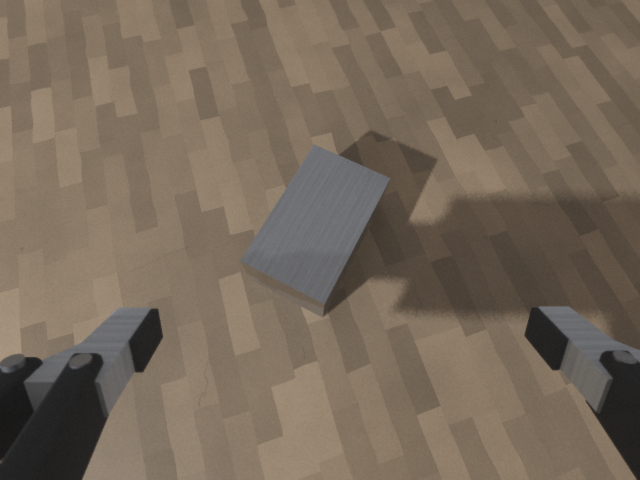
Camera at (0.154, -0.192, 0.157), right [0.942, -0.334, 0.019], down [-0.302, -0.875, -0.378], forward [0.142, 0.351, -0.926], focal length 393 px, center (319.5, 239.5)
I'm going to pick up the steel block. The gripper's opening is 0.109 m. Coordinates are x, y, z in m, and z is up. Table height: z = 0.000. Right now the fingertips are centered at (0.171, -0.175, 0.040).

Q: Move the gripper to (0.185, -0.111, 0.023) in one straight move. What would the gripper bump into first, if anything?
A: Nothing

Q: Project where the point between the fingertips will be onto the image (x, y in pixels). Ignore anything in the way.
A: (318, 168)
